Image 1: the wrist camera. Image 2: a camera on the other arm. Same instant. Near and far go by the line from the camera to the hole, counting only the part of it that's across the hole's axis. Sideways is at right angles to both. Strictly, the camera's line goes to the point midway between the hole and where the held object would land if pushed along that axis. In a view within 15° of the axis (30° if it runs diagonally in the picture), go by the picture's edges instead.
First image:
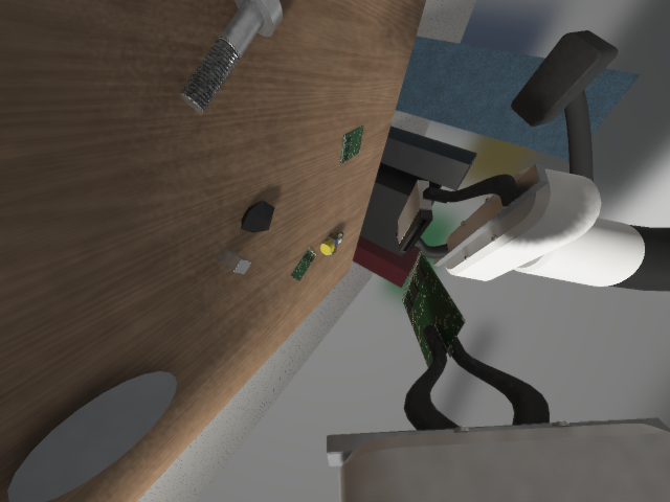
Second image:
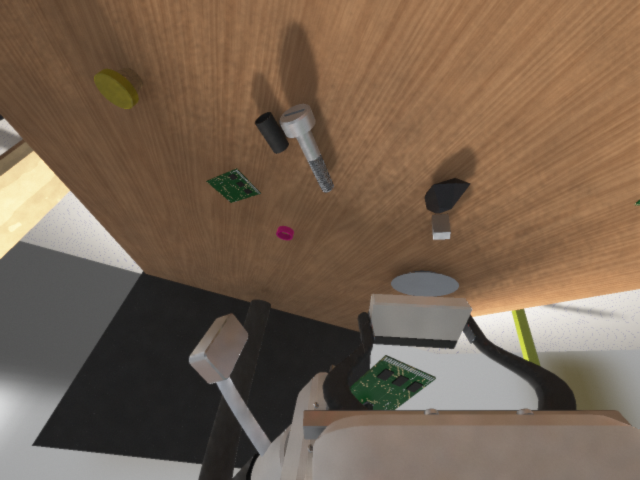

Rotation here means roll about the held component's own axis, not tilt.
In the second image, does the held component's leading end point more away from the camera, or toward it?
toward
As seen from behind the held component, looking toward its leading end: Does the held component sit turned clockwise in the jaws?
yes
